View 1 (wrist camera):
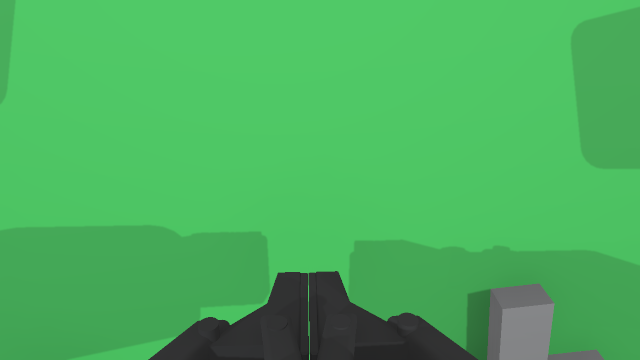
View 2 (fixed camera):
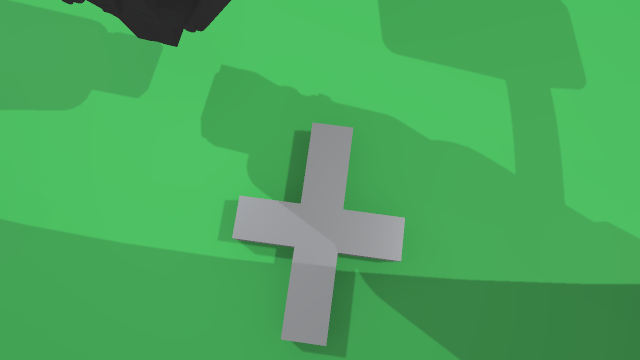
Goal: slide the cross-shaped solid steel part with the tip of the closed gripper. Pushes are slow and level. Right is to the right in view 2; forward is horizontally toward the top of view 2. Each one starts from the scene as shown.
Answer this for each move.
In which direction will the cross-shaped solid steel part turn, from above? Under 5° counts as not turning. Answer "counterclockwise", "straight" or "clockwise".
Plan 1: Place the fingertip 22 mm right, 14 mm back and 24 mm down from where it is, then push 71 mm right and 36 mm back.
clockwise
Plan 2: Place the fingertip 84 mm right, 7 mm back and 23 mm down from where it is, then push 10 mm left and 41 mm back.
straight
